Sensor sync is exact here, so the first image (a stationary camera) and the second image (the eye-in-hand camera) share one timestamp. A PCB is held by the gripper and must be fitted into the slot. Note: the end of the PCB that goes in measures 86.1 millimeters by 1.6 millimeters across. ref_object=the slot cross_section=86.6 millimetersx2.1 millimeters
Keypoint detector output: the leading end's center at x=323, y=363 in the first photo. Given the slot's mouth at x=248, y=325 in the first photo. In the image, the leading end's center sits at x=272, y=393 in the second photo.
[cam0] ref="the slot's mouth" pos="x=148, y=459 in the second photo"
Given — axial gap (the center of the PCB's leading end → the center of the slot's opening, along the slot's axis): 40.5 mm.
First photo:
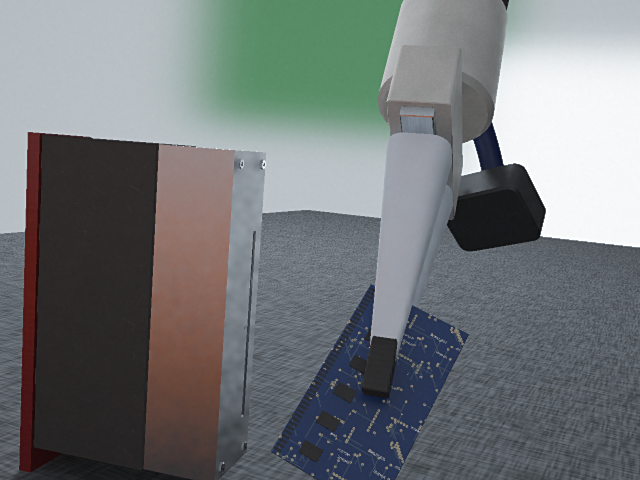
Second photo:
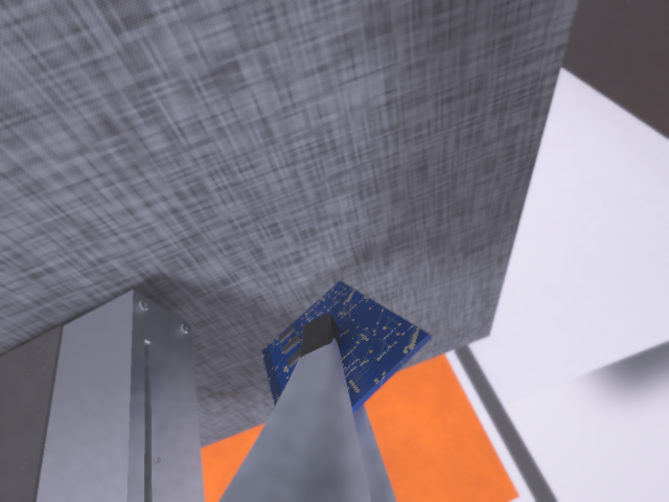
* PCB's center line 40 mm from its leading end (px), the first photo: x=407, y=409
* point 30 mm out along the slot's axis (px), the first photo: x=310, y=334
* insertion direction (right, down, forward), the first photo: [-0.96, -0.11, 0.27]
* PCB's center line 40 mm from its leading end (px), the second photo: x=355, y=316
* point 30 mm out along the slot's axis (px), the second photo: x=228, y=421
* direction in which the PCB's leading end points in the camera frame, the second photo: [-0.74, 0.65, -0.14]
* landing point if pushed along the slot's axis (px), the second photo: x=174, y=439
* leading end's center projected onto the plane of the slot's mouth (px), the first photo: x=236, y=349

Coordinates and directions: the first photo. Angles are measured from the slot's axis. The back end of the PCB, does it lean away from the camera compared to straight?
Yes

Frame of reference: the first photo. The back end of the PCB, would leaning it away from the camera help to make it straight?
No

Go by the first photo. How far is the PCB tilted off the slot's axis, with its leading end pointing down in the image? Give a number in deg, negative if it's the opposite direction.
-20

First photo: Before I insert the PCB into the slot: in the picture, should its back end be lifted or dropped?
Lifted

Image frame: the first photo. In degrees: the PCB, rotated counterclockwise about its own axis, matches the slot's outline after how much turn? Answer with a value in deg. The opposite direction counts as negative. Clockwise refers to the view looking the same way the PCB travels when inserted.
38

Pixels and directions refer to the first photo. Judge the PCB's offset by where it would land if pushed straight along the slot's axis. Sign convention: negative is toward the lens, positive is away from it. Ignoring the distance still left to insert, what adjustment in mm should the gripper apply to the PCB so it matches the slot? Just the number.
10.7

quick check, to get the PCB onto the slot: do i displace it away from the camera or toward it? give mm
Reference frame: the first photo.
away from the camera, 10.7 mm
